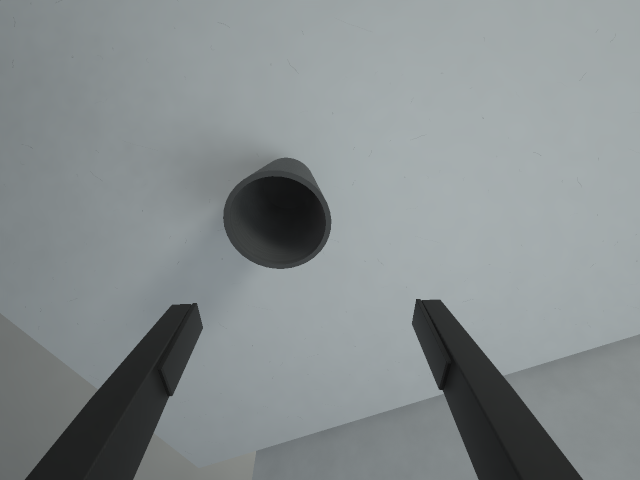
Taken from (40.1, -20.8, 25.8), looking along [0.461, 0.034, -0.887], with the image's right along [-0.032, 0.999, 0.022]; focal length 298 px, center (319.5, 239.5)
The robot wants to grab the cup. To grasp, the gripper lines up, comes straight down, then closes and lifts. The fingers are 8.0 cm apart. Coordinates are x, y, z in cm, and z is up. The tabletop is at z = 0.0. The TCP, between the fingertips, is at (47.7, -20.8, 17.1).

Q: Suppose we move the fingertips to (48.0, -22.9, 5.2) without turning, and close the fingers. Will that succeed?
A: Yes.

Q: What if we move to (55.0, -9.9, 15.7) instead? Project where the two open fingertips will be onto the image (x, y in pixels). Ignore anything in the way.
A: (433, 403) and (579, 399)

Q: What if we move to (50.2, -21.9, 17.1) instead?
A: (183, 362) and (377, 358)
